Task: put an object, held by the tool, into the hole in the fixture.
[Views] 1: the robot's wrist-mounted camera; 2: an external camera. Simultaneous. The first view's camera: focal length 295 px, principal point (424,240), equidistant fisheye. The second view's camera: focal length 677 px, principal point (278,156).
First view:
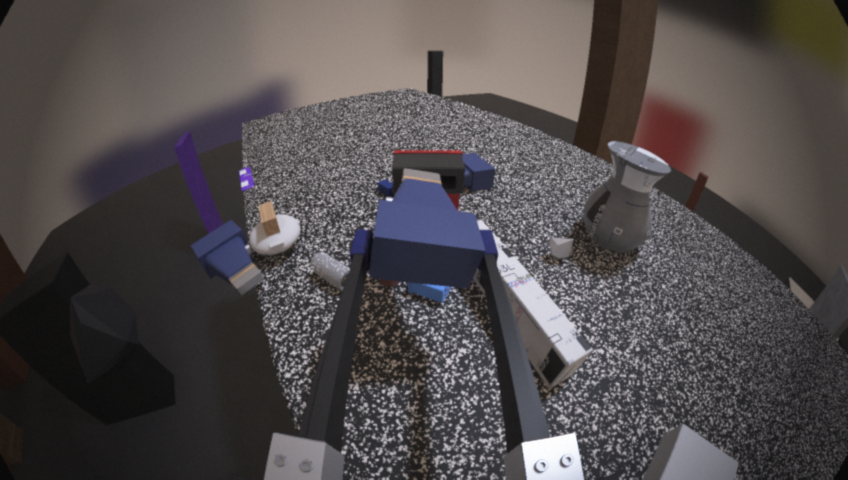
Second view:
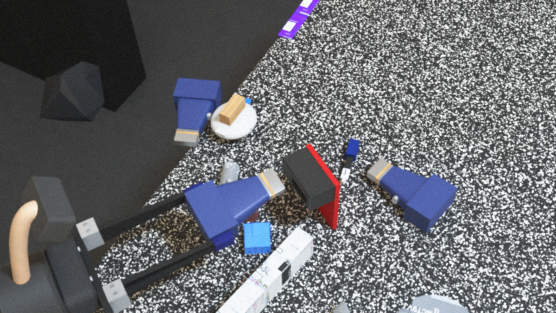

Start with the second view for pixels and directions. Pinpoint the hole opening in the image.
(299,190)

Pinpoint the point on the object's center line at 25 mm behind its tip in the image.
(256,190)

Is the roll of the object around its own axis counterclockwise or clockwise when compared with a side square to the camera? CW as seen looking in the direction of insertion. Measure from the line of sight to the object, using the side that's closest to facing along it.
Counterclockwise

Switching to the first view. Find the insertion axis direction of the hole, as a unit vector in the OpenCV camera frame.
[0.00, -0.63, 0.78]

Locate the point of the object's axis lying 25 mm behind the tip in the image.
(421,194)

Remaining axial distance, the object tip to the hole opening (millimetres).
16 mm

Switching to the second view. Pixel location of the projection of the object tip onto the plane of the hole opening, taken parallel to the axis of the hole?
(292,173)

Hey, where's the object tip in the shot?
(278,179)

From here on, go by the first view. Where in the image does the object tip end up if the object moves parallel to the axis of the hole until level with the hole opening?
(421,167)

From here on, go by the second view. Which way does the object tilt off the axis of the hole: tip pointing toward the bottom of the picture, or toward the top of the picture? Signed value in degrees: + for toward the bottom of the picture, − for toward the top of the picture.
-2.4

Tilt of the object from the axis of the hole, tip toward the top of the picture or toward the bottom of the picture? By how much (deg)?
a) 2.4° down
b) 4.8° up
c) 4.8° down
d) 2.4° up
d

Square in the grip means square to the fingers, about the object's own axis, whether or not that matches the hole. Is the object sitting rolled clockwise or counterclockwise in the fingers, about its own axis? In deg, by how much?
Clockwise, 11.2°

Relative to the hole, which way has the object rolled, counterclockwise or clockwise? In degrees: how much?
Clockwise, 11.2°

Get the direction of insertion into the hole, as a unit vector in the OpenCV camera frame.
[0.88, -0.39, 0.27]

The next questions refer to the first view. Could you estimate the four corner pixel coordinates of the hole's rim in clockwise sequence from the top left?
(419,175), (456,175), (455,189), (419,188)

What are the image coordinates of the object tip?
(420,176)

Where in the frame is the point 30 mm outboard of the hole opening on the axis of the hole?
(439,202)

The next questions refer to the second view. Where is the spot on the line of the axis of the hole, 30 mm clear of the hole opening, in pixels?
(272,202)

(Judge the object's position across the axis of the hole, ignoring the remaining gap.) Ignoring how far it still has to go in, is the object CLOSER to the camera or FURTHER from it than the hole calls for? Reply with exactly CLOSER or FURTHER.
CLOSER

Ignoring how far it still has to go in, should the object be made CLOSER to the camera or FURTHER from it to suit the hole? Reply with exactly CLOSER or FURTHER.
FURTHER

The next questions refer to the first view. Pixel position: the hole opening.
(437,182)

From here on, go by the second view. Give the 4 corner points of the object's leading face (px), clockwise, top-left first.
(272,167), (285,187), (284,191), (272,171)

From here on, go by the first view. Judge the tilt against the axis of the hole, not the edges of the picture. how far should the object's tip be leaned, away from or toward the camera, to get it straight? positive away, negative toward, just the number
+1.6°

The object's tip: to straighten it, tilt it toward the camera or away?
Away, by 1.6°.
